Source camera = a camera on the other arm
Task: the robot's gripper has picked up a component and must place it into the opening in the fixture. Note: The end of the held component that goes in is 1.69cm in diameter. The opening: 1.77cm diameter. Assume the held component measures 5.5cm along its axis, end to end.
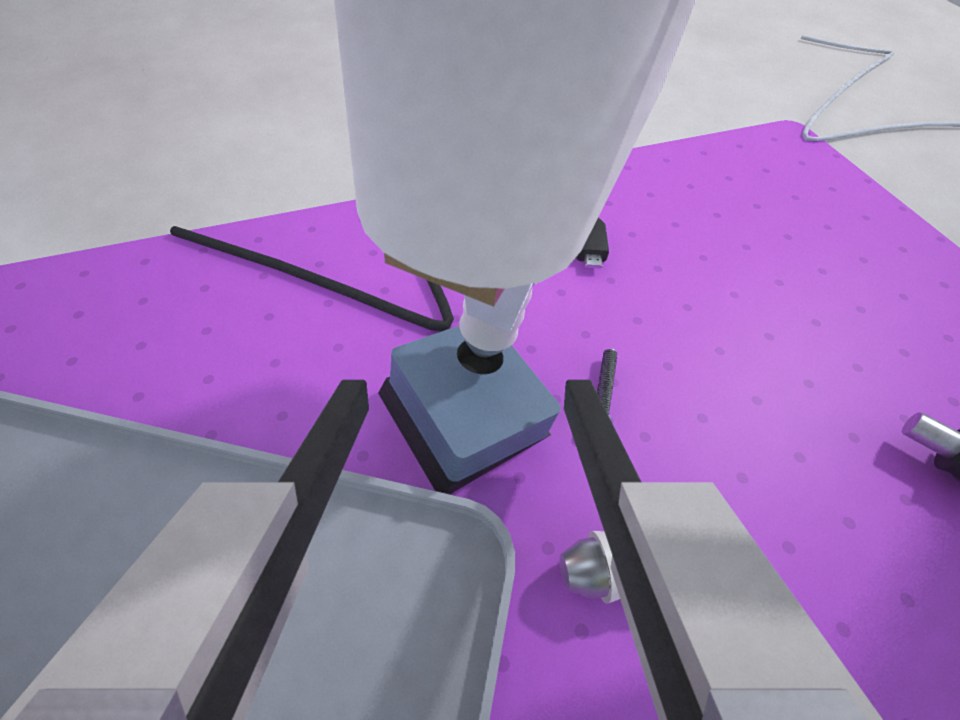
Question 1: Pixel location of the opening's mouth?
(480, 355)
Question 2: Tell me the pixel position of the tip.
(483, 345)
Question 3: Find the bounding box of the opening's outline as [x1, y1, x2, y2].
[456, 337, 503, 374]
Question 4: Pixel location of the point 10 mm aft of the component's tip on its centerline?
(488, 328)
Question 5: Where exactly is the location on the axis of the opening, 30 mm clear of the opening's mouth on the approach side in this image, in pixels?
(496, 296)
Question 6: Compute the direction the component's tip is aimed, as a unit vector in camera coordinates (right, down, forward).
[-0.16, 0.58, 0.80]
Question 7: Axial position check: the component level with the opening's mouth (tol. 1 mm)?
No
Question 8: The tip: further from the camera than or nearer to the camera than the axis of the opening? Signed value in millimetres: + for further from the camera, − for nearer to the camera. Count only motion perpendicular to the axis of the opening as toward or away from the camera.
0.2
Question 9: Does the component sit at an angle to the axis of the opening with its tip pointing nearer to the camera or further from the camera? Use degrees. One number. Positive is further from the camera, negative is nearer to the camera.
4
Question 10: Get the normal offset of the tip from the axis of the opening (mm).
0.4
